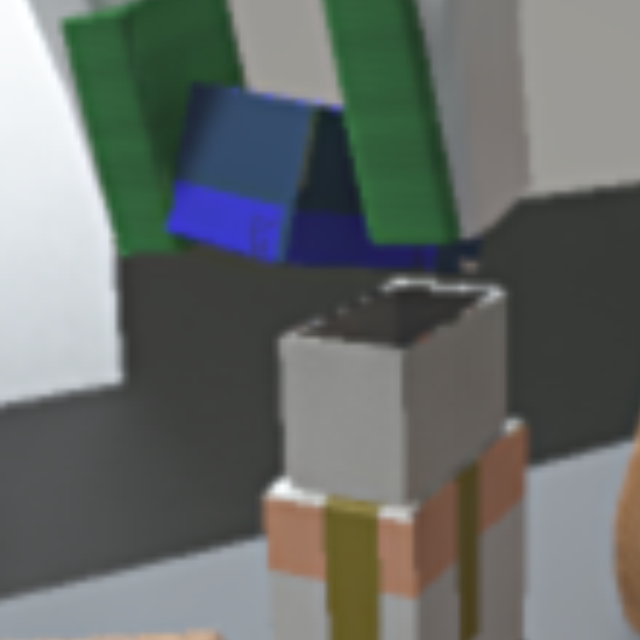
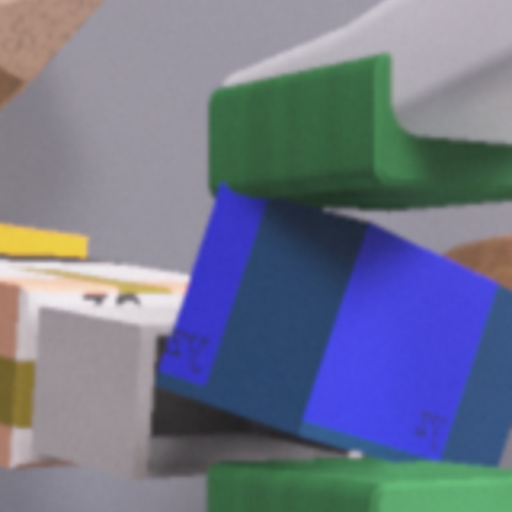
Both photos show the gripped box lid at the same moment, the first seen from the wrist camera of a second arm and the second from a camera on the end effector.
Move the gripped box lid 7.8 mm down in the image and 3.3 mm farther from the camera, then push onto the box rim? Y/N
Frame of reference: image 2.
No. Swing the gripped box lid's tail end 5 deg up in the image and 12 deg closer to the camera, pivoting on its leading end. Roll it 14 deg counterclockwise, as seen from its tail end. Then make that move, and push it straight on.
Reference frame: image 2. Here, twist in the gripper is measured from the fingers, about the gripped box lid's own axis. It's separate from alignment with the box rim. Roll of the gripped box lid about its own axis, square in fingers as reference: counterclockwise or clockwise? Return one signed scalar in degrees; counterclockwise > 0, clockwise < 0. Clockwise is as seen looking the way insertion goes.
-12
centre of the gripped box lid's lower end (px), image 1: (326, 253)
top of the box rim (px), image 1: (399, 313)
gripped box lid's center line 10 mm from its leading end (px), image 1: (341, 167)
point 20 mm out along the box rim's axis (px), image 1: (396, 138)
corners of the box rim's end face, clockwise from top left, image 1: (279, 339), (398, 279), (507, 290), (401, 354)
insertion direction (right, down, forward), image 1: [0.01, 0.97, 0.24]
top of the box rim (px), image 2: (257, 398)
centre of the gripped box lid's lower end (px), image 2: (293, 323)
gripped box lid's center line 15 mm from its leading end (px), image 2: (420, 362)
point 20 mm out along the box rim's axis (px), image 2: (397, 430)
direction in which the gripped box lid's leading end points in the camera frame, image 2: [-0.81, -0.26, 0.53]
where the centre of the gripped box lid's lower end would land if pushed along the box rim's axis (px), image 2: (248, 315)
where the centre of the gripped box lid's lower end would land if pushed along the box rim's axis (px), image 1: (328, 310)
